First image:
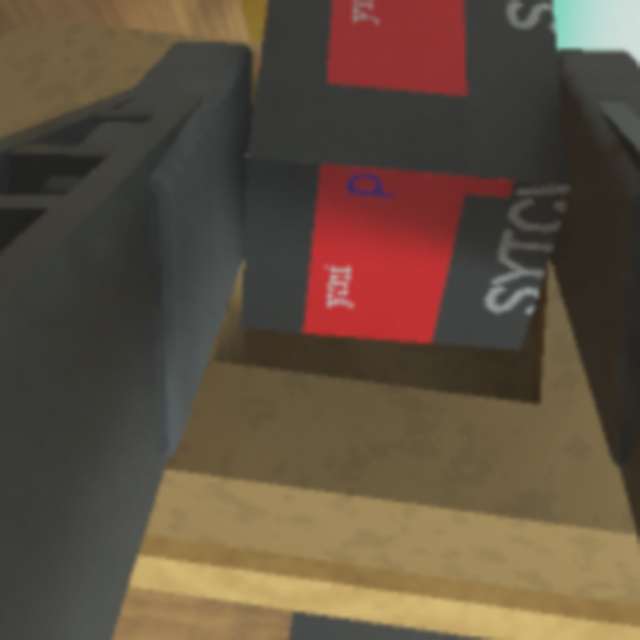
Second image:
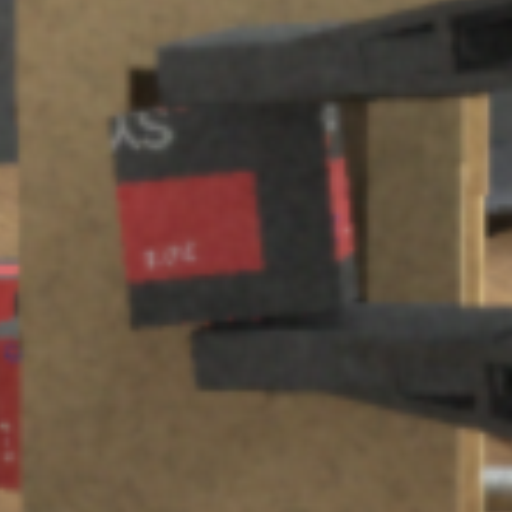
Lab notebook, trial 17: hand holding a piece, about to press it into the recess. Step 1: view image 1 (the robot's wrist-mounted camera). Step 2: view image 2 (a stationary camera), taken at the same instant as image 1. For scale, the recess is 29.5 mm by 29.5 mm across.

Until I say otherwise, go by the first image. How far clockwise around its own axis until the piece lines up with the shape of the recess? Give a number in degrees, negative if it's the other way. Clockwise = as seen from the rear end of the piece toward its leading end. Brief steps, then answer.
Across its leading end, its midline runs from [253, 219] to [513, 241]
Matched to the recess, that would run from [255, 208] to [513, 253]
So it's rolled about 7° anticlockwise
So: 7
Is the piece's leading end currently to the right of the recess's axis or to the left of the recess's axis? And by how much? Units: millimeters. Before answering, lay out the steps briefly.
Leading end at [384, 230], recess at [396, 256]
Gap along the axis ≈ 3.7 mm
Pushed straight in, it lands at [383, 256]
Its miss has a component of 13.9 px to the left
Scale that way ≈ 10.29 px/mm
Offset = 13.9 / 10.29 = 1.4 mm
So: left, 1.4 mm
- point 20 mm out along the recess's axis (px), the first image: [405, 107]
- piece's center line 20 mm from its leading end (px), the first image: [409, 77]
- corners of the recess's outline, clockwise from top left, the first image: [276, 132], [555, 165], [540, 405], [213, 361]
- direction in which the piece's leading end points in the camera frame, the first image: [-0.10, 0.66, 0.74]
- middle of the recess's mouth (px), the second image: [247, 189]
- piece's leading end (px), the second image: [245, 204]
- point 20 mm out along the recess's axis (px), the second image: [229, 209]
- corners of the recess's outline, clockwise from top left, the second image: [127, 67], [368, 70], [367, 311], [128, 307]
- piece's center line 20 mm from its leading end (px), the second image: [227, 212]
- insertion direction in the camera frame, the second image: [0.09, -0.18, 0.98]
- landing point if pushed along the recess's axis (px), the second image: [248, 200]
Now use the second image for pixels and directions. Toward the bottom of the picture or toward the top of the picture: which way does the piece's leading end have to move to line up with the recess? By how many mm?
up, 1.3 mm
